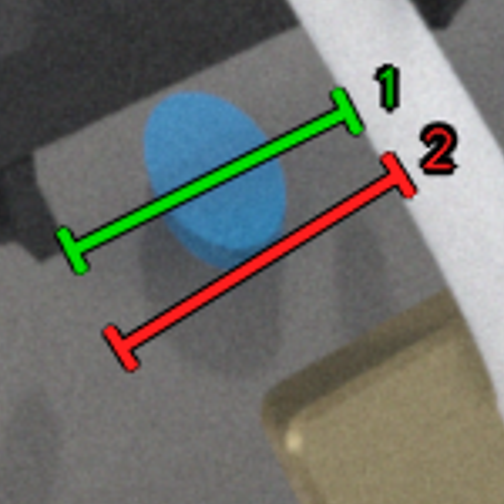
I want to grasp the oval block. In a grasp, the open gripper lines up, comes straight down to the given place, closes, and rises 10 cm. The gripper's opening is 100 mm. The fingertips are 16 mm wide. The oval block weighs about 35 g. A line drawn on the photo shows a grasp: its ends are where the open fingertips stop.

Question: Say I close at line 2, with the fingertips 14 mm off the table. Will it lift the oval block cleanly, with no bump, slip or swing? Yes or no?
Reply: No
